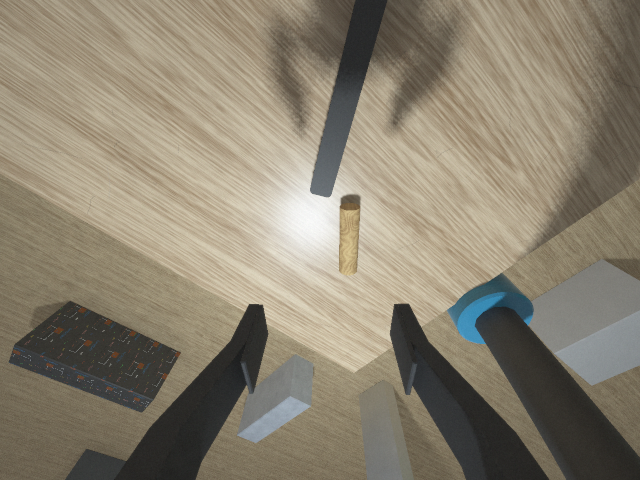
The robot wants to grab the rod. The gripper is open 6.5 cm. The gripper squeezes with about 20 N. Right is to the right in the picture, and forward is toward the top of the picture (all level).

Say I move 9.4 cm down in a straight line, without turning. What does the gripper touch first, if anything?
Nothing
